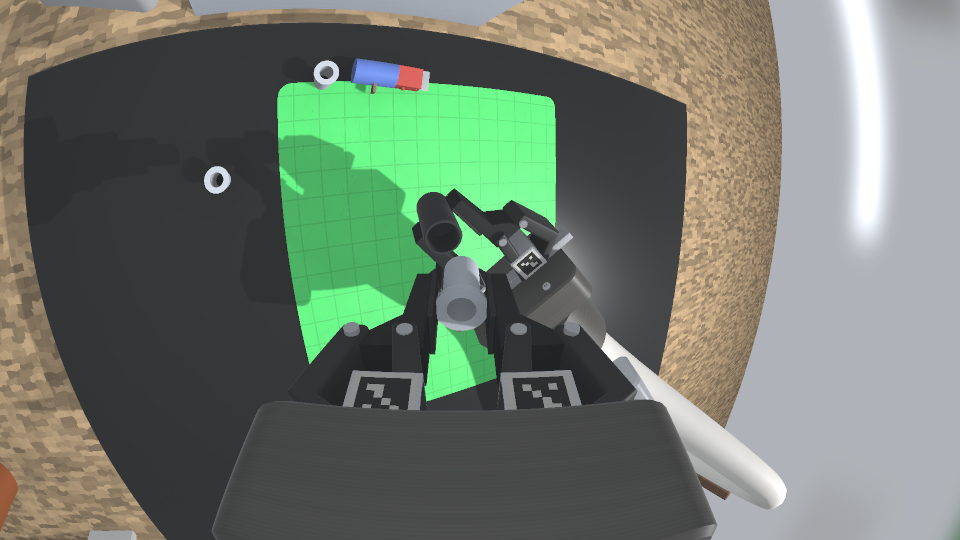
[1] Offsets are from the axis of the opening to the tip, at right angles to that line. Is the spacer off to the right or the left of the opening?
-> It's off to the right.
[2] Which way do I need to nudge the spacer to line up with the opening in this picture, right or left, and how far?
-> Left, 2 mm
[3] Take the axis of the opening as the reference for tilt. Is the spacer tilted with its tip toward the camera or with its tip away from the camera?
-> It's tilted 7° with its tip away from the camera.
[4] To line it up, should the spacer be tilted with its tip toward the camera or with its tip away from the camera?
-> Tilt it 7° with its tip toward the camera.
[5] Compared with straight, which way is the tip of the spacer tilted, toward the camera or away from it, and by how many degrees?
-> Away from the camera, 7°
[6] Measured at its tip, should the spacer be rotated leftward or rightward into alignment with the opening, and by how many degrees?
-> Leftward, 11°
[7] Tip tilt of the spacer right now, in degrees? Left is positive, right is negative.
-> -11°
